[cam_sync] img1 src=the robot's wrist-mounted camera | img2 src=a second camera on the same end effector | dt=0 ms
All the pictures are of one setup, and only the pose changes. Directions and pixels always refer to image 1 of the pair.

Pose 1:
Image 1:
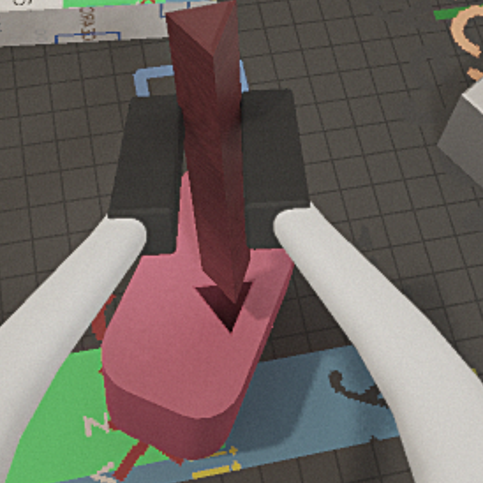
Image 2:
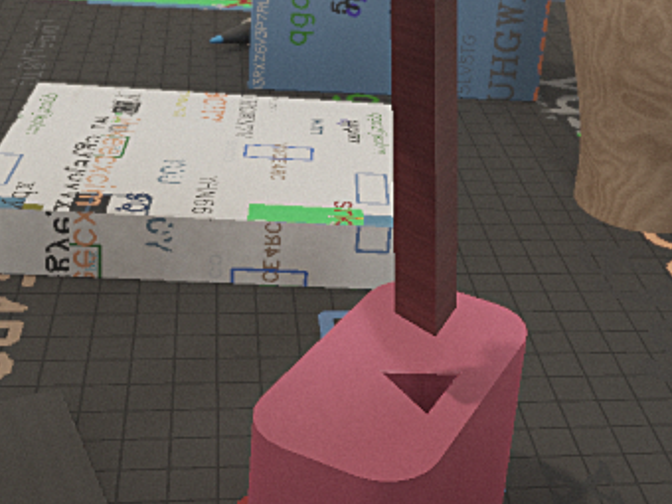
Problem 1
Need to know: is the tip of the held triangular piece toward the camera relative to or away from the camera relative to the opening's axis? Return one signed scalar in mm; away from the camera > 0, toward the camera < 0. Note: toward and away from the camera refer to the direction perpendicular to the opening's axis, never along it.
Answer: 0
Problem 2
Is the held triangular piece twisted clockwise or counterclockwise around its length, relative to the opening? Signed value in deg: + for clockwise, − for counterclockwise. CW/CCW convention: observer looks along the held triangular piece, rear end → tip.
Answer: -4.1

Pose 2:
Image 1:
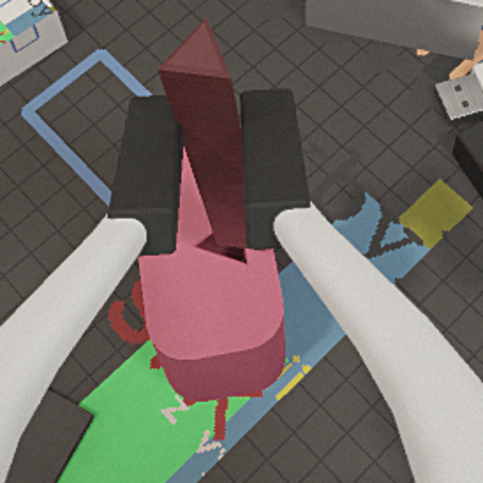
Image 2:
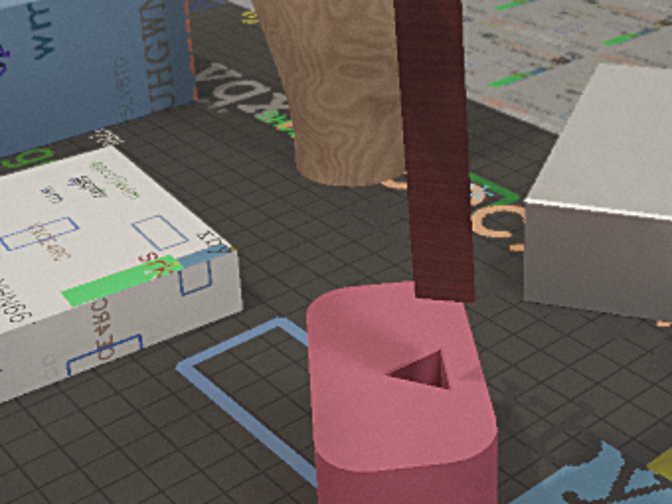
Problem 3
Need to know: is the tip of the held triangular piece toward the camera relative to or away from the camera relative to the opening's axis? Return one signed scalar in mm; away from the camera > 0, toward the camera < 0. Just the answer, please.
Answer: -8
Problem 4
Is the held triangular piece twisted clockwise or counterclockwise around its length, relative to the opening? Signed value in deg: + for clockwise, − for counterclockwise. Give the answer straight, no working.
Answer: -10.5

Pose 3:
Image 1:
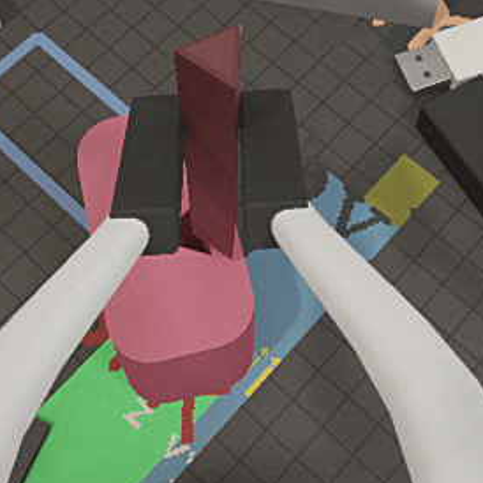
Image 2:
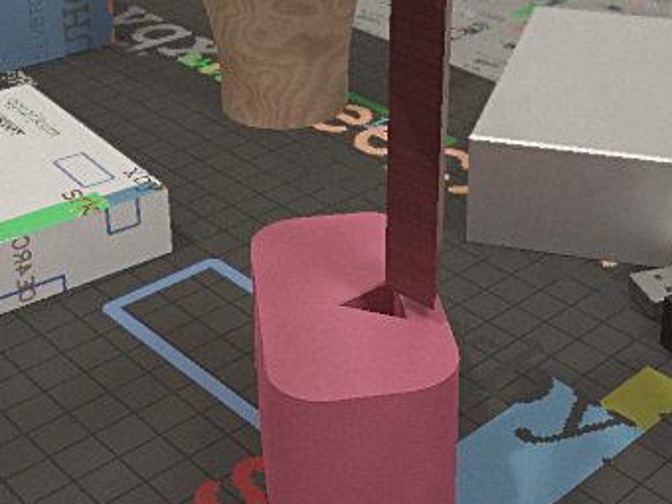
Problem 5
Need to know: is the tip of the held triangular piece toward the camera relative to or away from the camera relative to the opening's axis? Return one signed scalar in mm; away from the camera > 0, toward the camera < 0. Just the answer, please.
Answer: -3
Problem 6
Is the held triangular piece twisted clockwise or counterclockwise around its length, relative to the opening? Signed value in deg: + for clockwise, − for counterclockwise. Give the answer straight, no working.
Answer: +18.1

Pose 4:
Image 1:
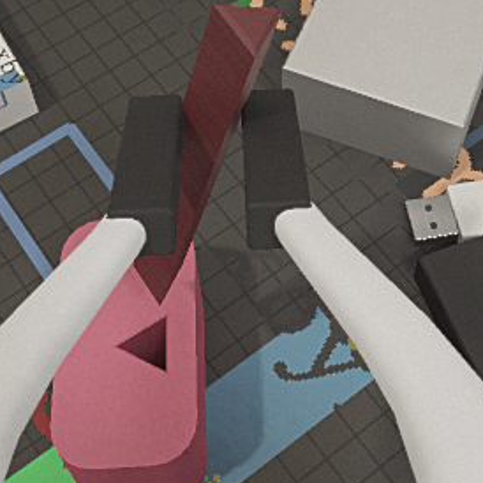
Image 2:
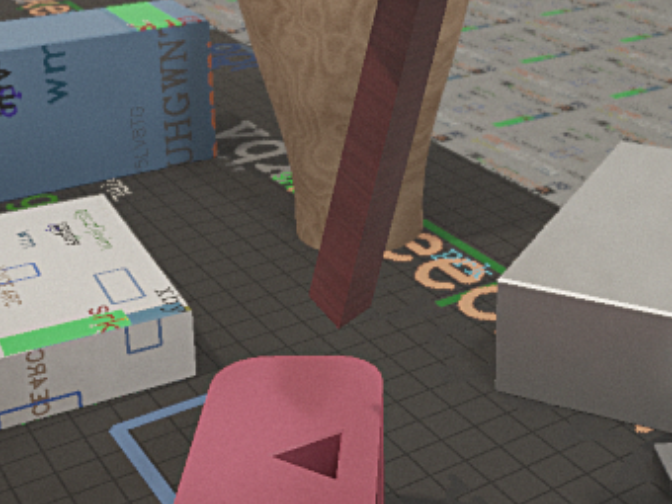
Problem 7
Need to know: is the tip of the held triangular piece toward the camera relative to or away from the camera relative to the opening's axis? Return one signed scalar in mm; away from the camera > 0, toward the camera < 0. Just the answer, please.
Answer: +4
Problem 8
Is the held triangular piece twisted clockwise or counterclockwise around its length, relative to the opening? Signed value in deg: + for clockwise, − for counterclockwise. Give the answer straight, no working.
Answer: +26.9

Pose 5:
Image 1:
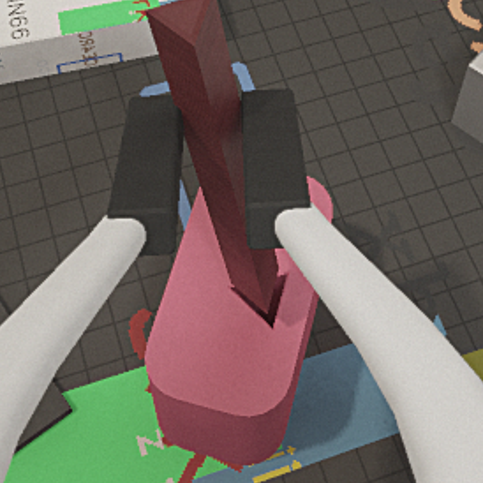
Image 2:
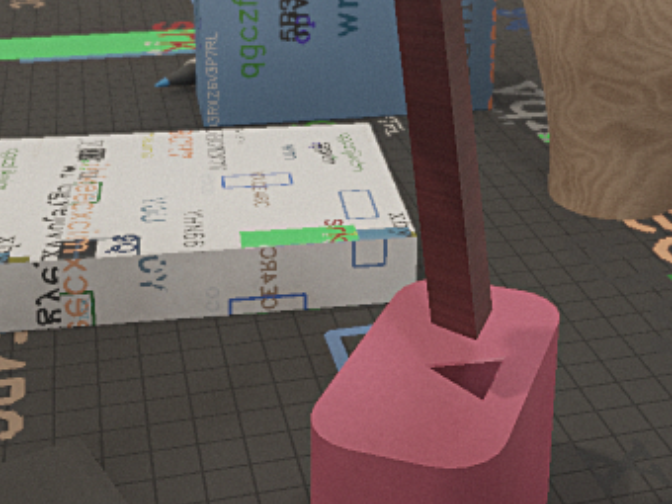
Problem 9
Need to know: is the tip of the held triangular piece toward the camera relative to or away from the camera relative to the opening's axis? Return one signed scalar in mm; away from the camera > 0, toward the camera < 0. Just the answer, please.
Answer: -3
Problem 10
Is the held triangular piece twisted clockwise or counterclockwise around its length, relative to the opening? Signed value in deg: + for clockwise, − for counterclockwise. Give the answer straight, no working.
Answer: -1.1

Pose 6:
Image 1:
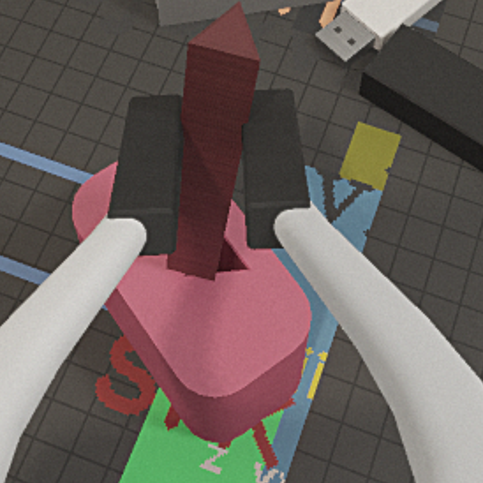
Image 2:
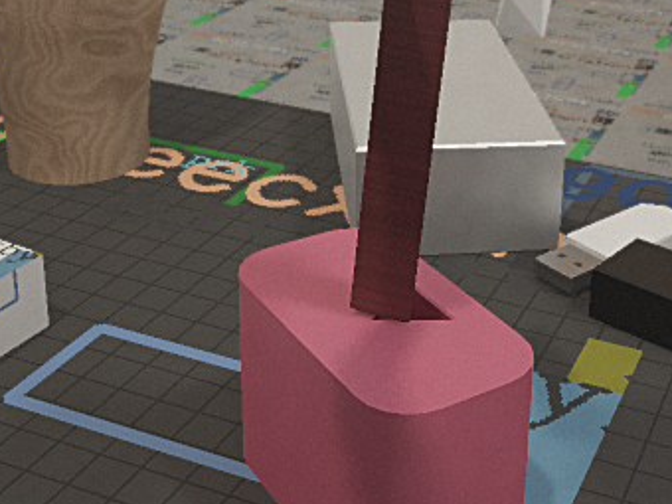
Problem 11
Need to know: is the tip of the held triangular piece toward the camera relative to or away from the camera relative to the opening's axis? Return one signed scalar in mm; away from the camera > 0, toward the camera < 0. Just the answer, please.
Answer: -2
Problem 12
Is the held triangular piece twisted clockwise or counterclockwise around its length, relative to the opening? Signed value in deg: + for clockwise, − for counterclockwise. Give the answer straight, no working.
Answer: +19.1
